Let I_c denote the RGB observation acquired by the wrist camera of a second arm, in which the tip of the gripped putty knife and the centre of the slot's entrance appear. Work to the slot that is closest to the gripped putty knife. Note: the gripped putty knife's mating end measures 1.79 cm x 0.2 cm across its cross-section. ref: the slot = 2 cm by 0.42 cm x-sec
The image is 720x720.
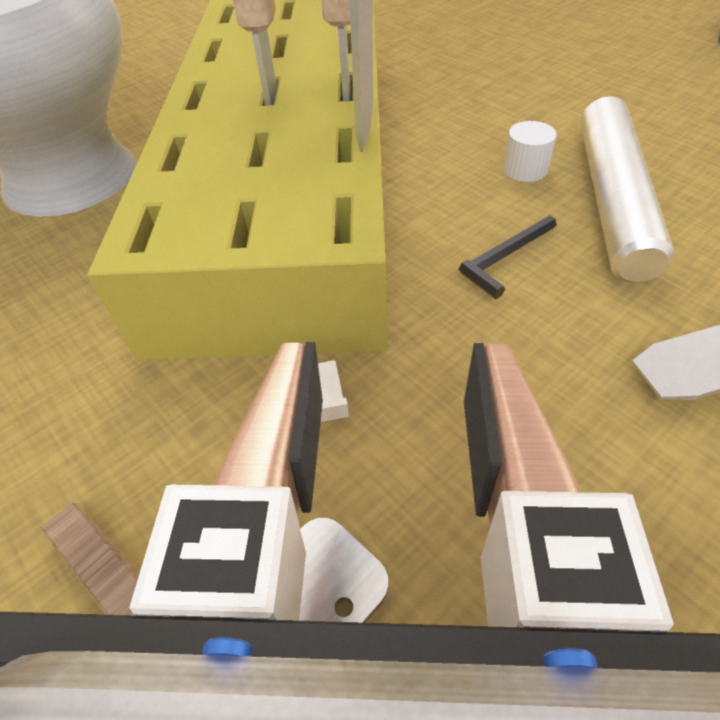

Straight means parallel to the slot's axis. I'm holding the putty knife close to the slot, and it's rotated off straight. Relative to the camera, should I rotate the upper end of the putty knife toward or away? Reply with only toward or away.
away

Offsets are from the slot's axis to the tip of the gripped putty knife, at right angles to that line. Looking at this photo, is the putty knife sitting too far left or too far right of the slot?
It's sitting too far right.

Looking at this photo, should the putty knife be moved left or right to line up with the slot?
It should be moved left.

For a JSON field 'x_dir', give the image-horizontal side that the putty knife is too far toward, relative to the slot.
right

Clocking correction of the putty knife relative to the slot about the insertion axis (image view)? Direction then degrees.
CCW 11 deg

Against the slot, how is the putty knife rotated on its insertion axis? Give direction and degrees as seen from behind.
Clockwise 11°

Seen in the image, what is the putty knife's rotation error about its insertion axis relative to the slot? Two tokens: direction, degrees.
clockwise 11
